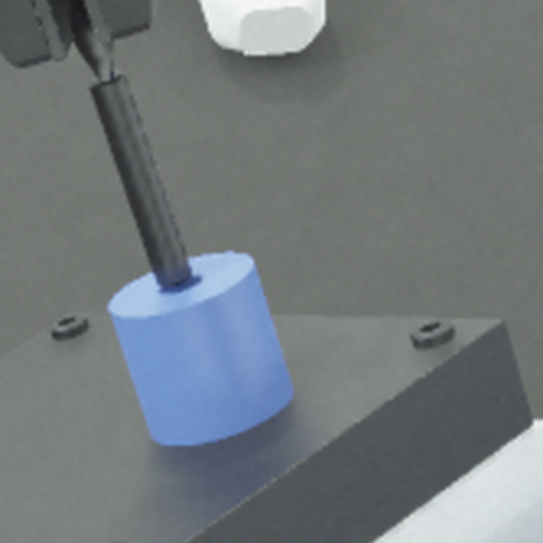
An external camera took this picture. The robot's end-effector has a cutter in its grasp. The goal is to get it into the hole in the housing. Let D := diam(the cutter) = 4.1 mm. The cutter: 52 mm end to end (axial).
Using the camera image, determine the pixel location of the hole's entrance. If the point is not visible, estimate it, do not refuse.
(180, 284)
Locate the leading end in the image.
(175, 281)
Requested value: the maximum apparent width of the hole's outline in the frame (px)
43 px
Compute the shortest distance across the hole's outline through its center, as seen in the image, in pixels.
13 px
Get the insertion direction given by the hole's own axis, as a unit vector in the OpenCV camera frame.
[0.32, 0.85, 0.42]
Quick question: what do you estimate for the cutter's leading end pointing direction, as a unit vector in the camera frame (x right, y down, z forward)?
[0.34, 0.84, 0.43]
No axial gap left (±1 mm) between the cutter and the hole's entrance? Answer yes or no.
yes
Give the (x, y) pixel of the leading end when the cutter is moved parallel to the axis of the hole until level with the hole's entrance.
(176, 282)
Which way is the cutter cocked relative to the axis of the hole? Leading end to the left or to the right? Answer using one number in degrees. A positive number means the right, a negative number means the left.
1
